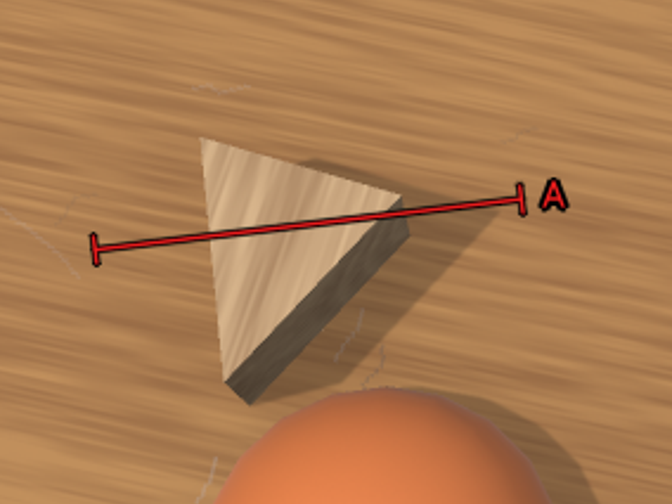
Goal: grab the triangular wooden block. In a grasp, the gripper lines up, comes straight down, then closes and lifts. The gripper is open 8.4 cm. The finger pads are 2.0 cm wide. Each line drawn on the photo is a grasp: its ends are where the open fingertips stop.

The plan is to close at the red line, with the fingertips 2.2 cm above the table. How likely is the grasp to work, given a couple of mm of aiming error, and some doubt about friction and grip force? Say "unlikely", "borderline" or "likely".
likely
